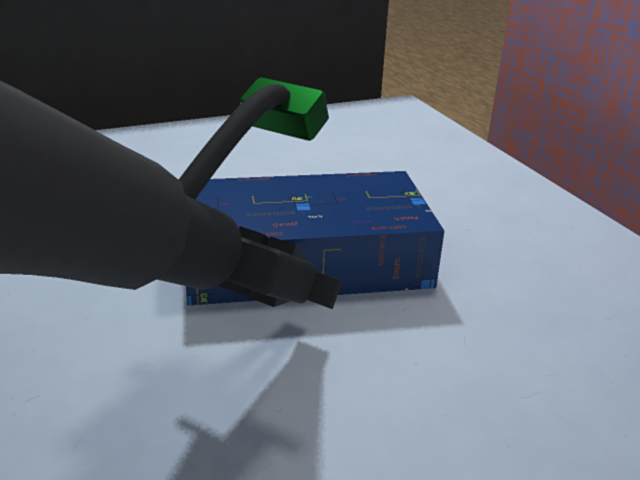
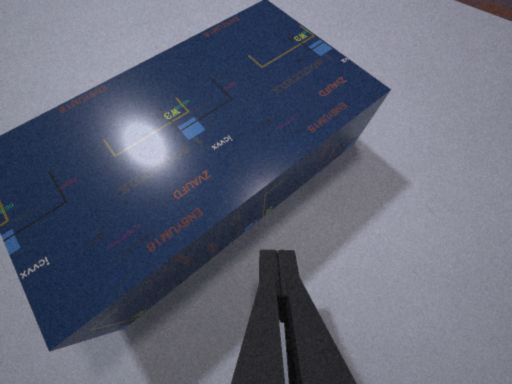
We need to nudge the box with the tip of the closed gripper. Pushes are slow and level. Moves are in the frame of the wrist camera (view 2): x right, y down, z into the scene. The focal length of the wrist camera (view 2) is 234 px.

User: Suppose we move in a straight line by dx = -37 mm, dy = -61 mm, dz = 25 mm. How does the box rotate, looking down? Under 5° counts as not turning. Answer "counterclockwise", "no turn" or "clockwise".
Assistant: no turn

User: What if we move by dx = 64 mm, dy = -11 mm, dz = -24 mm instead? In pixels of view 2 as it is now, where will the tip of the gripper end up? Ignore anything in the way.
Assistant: [427, 253]

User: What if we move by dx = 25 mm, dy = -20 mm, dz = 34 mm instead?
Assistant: [308, 218]
